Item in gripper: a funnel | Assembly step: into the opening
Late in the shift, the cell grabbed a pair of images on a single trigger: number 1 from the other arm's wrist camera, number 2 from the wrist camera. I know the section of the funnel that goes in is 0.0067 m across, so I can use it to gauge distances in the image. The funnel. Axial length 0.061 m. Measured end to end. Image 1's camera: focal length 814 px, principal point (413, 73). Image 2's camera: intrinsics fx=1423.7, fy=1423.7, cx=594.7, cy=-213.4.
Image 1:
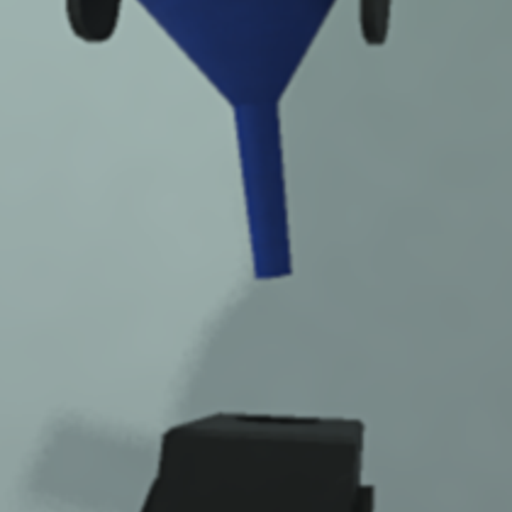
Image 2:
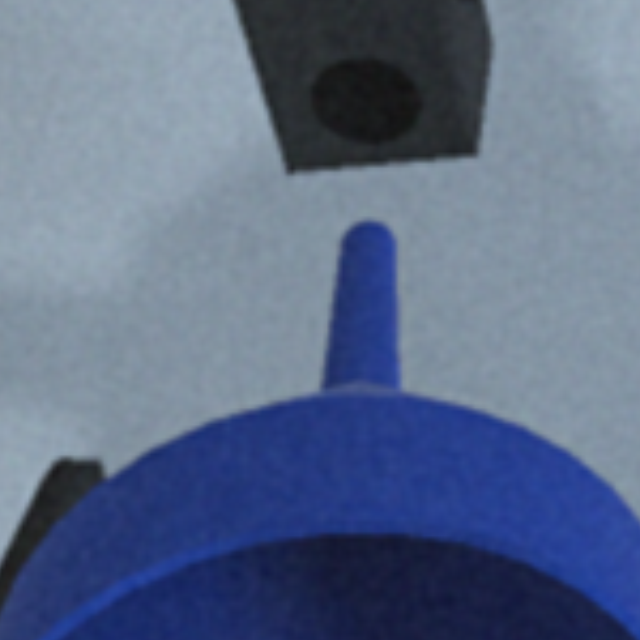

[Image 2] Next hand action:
Tilt the funnel's rear end 5° left and 15° farther from the camera, pivoting on its tip. Move the funnel 3.5 mm left. Then slide it straight in.
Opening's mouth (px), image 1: (279, 420)
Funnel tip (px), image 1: (273, 276)
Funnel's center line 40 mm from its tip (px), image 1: (245, 8)
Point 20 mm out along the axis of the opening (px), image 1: (293, 269)
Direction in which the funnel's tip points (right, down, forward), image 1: [0.13, 0.99, -0.12]
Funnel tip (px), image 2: (368, 245)
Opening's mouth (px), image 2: (366, 101)
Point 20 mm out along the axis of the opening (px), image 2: (331, 240)
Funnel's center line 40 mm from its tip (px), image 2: (351, 562)
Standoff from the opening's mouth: 19.1 mm
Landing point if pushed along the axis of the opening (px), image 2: (397, 113)
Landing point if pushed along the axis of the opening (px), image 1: (259, 418)
